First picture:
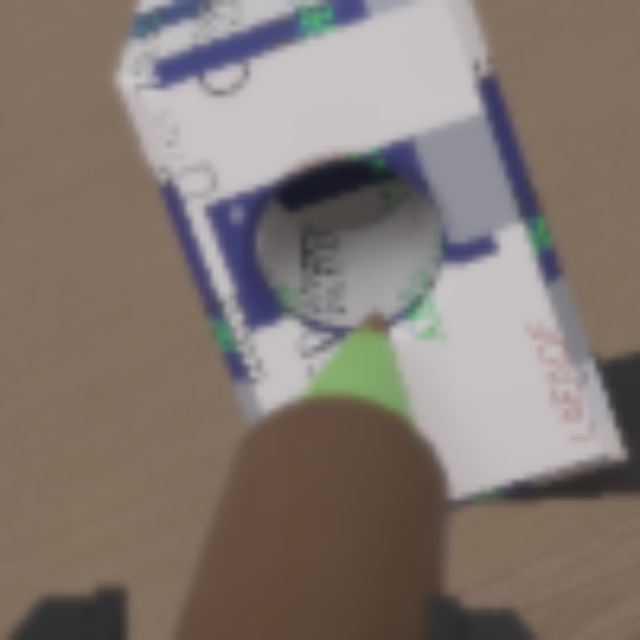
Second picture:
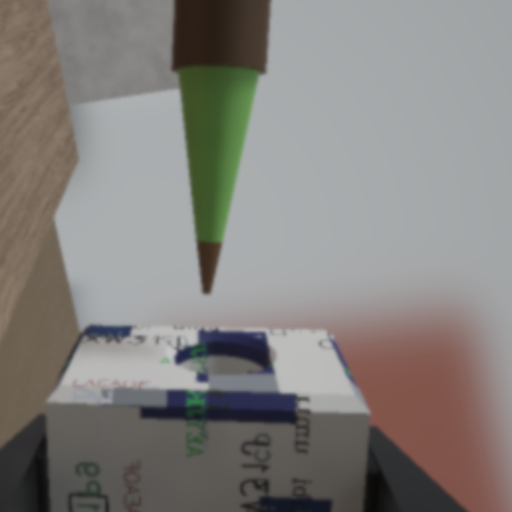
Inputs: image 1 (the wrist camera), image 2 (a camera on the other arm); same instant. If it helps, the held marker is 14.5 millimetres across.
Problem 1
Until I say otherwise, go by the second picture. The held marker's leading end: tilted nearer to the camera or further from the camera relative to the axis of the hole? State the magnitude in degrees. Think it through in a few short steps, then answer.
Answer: If it were straight, the held marker would be seen about 72° from end-on
It's seen about 78° from end-on
Its rear end leans 78 - 72 = 6° further from the camera, so its leading end points nearer to the camera
Final answer: nearer, 6°
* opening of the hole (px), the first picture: (350, 254)
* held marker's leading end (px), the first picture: (375, 319)
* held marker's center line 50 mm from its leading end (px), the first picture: (314, 607)
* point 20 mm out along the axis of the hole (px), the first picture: (358, 336)
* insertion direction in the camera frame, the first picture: [0.10, -0.26, 0.96]
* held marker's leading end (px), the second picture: (206, 293)
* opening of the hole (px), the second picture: (221, 352)
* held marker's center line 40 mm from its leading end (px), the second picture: (220, 34)
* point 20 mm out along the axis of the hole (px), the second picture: (223, 233)
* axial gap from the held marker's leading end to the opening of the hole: 10.4 mm
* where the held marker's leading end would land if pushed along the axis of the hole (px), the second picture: (205, 354)
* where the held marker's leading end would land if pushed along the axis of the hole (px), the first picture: (370, 277)
